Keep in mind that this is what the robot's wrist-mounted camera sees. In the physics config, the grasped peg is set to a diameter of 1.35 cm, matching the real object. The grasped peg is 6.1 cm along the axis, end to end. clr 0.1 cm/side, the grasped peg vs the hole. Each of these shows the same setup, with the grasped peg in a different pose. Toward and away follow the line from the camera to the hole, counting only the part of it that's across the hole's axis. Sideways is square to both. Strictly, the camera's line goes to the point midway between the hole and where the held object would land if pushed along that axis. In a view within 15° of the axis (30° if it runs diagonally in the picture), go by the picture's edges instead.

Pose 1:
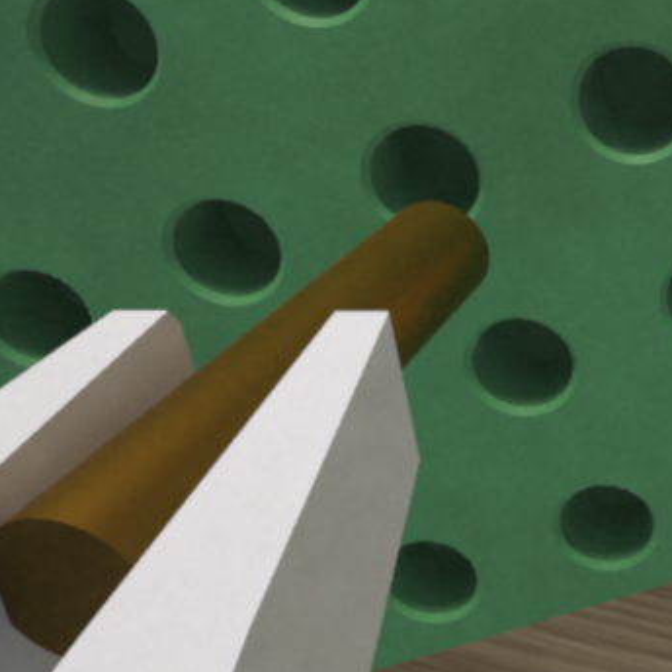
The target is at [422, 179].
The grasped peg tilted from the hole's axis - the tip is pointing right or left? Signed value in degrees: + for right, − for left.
7.7

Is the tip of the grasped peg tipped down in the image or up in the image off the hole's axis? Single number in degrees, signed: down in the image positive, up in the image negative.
-0.7

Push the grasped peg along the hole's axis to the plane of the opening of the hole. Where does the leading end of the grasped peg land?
[472, 207]

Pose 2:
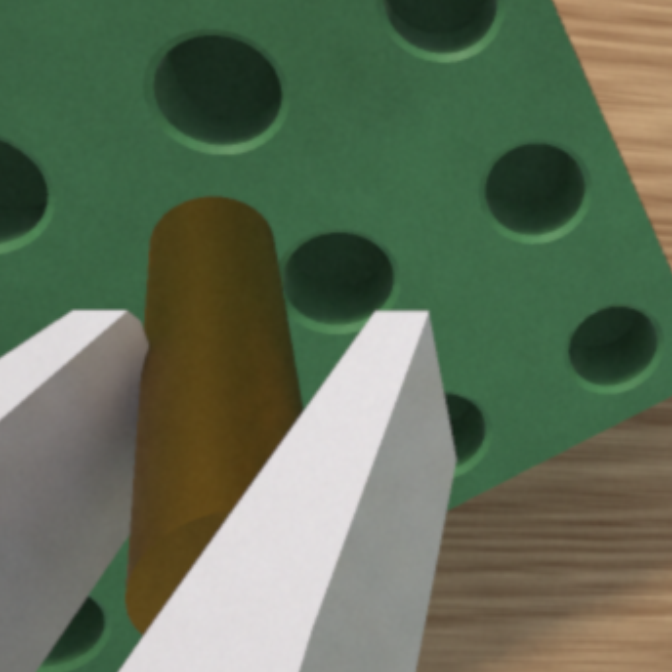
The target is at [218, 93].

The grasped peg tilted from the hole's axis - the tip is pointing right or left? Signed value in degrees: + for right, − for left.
-8.4

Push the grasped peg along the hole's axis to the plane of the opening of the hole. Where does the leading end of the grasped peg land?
[233, 192]

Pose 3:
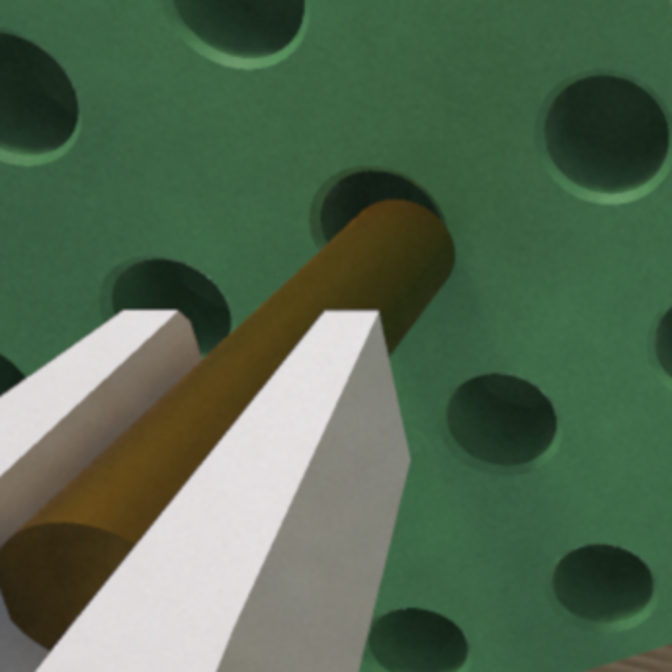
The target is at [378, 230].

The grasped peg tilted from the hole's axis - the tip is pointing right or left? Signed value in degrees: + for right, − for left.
1.7

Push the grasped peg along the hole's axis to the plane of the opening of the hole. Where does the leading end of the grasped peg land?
[403, 247]

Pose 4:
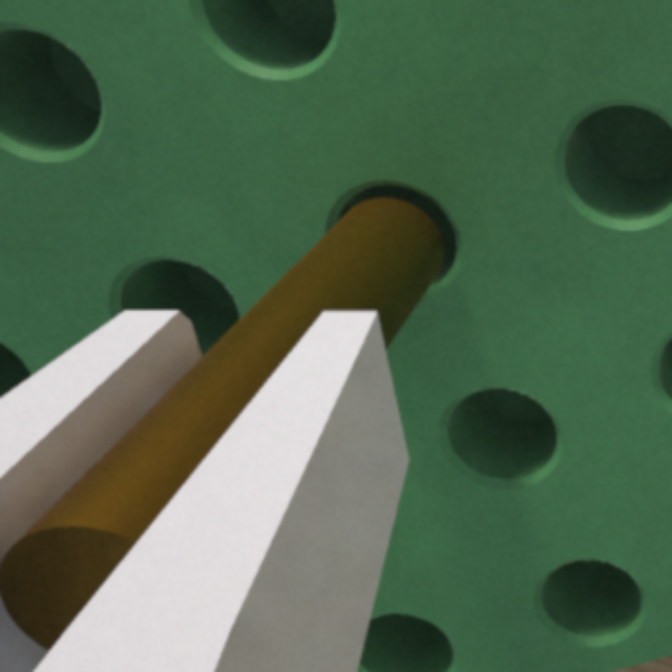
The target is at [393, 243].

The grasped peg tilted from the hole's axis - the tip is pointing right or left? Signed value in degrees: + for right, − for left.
0.0

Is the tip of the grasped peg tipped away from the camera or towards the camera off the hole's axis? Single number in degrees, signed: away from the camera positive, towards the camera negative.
0.0

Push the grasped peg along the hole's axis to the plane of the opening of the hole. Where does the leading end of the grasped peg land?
[393, 243]

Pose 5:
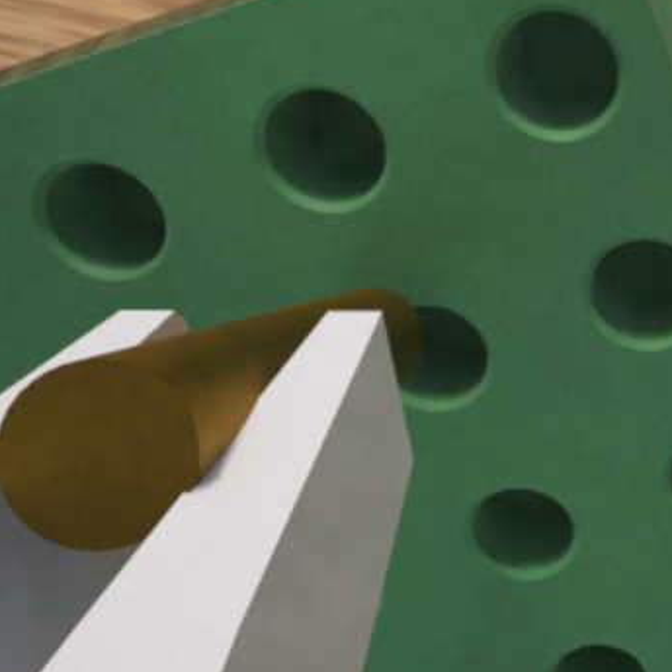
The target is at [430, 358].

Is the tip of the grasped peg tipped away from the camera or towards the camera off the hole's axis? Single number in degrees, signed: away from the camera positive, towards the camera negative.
20.2

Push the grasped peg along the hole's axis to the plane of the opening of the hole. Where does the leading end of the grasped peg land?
[390, 313]

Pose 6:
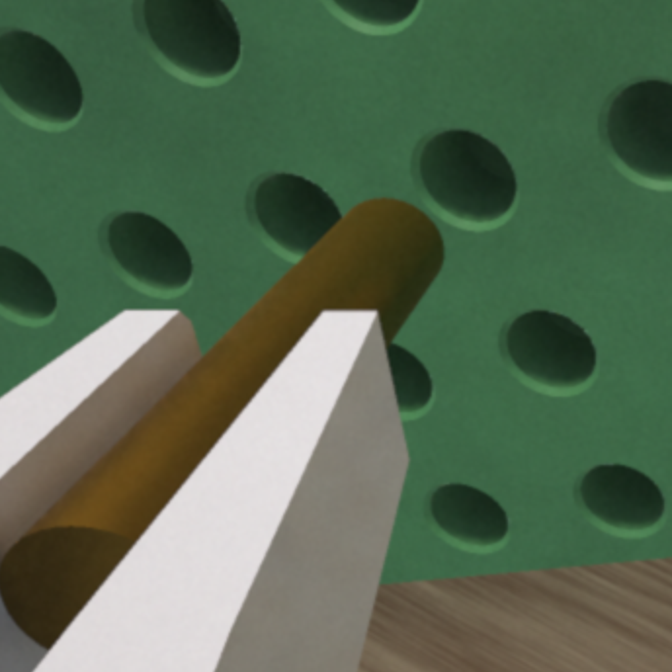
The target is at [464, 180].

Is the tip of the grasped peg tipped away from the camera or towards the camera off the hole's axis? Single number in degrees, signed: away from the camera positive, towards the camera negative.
11.7

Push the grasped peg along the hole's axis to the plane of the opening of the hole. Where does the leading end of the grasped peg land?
[474, 168]

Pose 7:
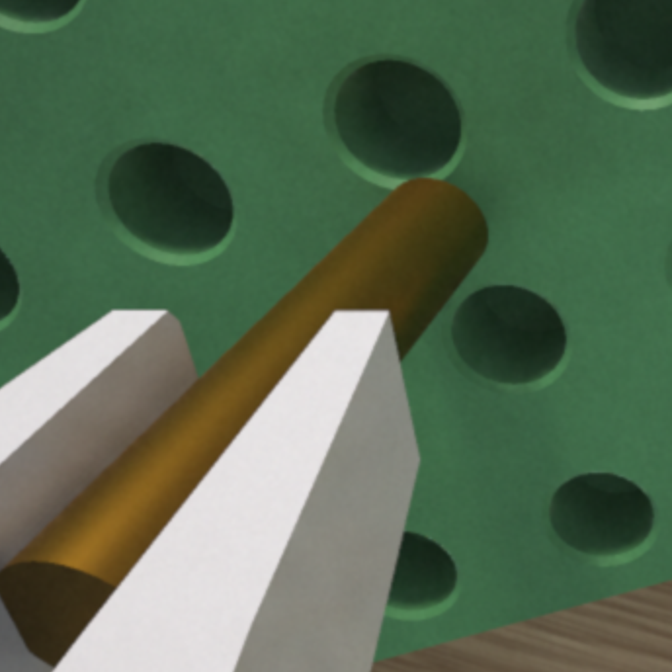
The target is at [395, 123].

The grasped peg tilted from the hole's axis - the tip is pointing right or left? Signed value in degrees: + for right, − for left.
8.2

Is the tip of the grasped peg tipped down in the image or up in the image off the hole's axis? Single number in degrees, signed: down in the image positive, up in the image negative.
-5.7

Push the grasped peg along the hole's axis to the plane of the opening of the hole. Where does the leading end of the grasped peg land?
[440, 221]

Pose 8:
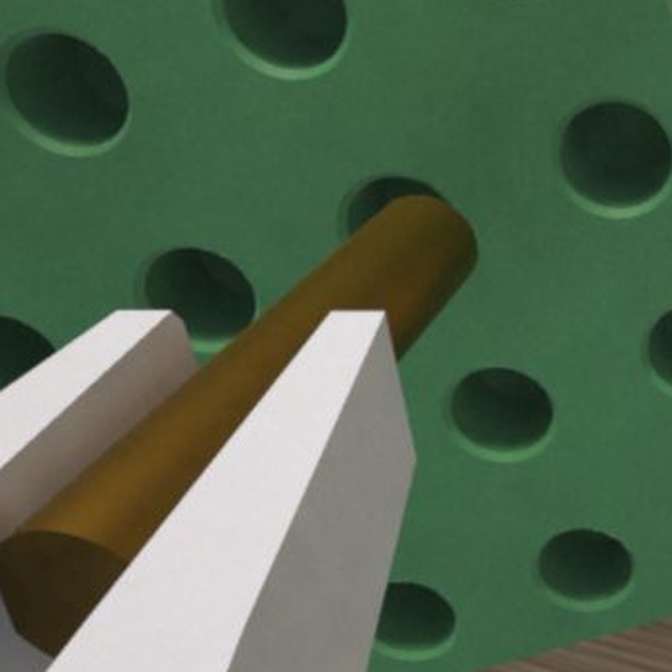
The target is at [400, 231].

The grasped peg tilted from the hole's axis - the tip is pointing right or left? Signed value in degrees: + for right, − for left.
6.5

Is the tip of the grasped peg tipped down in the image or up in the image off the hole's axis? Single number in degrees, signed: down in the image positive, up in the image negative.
-0.9

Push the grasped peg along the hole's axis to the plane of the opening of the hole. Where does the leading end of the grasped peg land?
[450, 211]
